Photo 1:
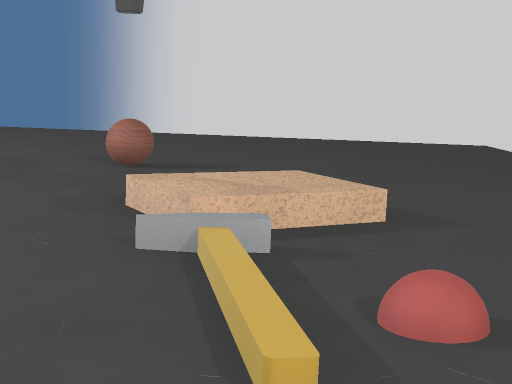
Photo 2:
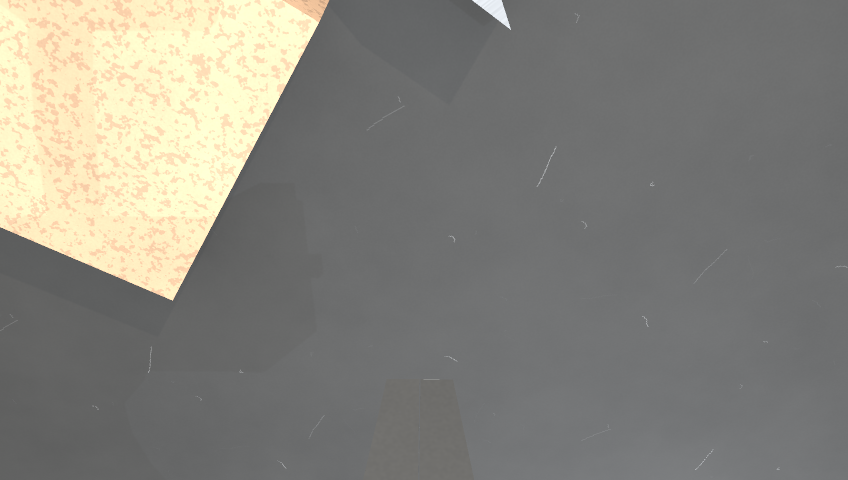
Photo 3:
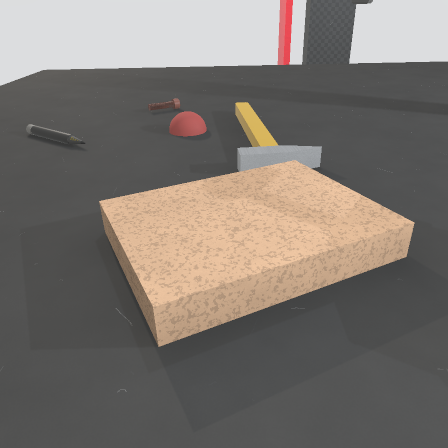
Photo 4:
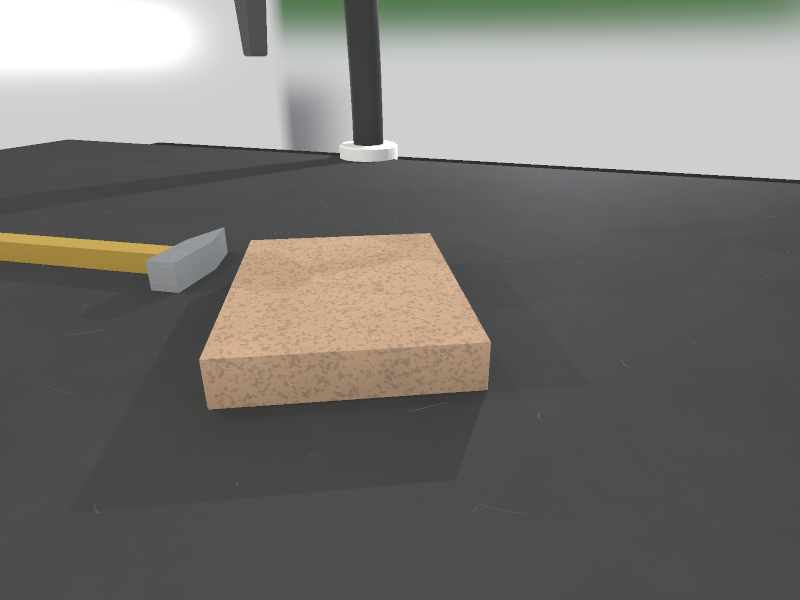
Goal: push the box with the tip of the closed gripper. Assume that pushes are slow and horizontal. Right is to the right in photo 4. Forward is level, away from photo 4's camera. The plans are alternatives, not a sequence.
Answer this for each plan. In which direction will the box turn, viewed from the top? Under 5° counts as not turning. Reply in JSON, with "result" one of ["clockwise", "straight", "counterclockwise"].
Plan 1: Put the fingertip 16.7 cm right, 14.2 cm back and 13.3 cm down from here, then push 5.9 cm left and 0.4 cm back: {"result": "clockwise"}
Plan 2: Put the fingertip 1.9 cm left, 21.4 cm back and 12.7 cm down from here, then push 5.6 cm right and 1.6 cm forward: {"result": "counterclockwise"}
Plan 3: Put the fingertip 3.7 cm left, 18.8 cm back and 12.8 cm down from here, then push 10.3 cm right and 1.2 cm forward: {"result": "counterclockwise"}
